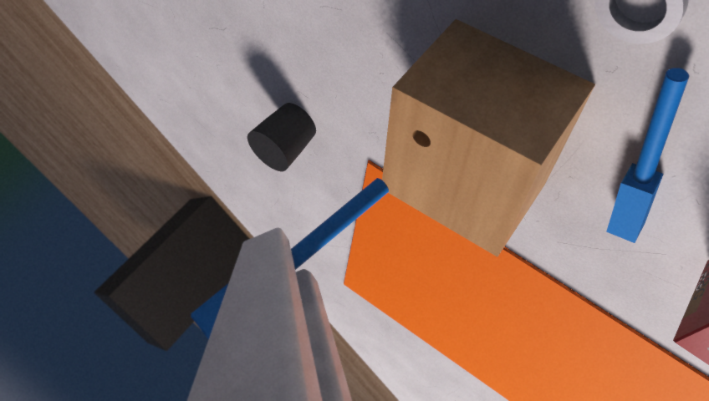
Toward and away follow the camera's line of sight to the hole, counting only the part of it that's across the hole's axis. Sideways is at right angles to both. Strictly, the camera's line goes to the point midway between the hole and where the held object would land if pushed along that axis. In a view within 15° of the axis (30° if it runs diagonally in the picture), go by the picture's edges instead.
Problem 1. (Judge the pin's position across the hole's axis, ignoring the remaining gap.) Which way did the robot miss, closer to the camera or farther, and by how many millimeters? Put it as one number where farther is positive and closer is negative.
+6.2 mm
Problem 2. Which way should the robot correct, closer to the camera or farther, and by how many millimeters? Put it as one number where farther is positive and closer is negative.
-6.2 mm
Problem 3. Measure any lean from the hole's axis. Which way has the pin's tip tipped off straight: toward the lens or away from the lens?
Toward the lens, by 12°.
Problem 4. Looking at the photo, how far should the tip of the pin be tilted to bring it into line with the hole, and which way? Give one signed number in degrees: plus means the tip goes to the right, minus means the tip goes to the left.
-10°
